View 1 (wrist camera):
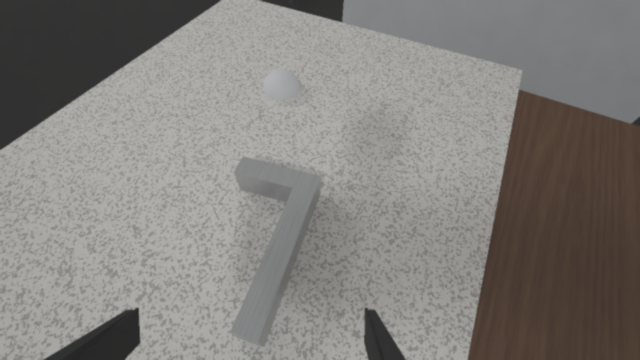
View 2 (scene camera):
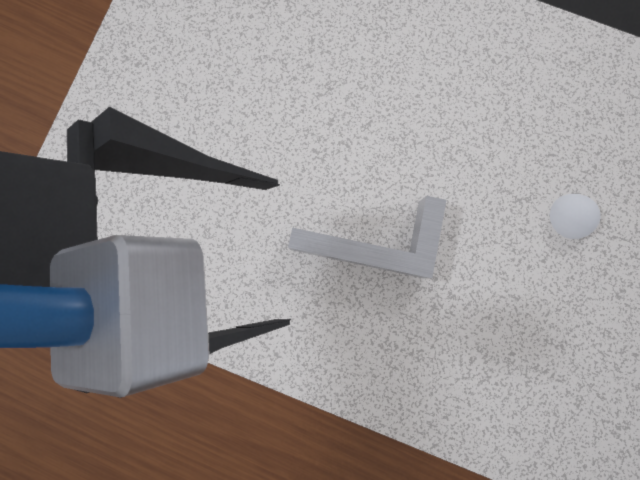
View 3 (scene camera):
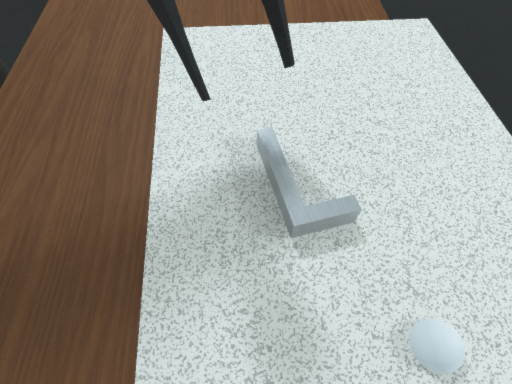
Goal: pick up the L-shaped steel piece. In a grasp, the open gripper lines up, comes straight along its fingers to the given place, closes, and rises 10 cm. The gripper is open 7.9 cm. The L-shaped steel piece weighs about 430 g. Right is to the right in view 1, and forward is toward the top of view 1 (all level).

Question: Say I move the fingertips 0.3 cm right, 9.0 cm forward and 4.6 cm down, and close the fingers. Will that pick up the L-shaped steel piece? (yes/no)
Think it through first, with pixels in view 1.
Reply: Open fingertips: [225, 186] and [347, 187]
Their height above the table: 3.5 cm
Way in: clear.
Between the pads: nothing. They close 1.0 cm short of it.
Answer: no

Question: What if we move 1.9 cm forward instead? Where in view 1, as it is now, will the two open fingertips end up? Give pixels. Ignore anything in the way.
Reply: [157, 271] and [360, 271]

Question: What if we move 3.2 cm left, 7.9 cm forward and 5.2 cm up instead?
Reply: [56, 58] and [276, 60]
